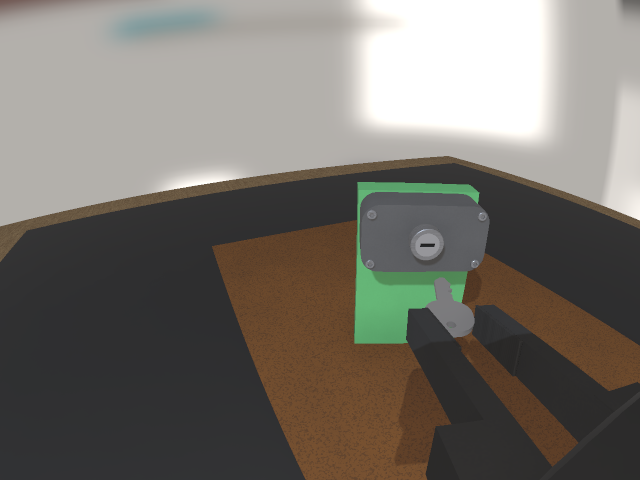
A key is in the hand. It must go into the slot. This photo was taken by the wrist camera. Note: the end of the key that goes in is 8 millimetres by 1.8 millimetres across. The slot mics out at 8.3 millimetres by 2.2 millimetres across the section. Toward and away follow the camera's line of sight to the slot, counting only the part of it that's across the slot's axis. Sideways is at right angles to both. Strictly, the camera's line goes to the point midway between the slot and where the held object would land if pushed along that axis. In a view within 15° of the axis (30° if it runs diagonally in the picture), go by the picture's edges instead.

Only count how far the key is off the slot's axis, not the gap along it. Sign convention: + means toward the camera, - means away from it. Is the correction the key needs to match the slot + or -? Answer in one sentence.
The correction is +.
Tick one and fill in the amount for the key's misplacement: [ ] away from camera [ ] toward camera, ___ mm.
Away from camera, 3 mm
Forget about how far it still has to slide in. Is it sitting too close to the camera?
No
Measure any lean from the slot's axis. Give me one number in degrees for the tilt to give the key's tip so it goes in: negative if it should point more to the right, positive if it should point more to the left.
+7°
